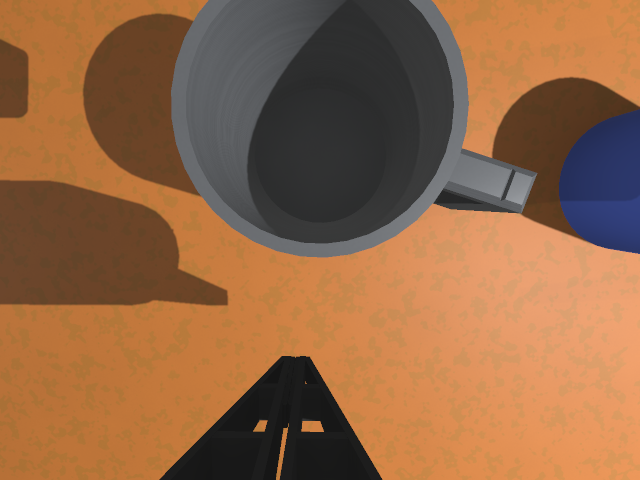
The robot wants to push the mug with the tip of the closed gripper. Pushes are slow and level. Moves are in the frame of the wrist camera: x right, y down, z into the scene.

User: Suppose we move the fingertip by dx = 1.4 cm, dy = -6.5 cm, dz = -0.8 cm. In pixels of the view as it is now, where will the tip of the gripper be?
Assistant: (335, 185)

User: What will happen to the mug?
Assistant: It slides along with almost no turn.
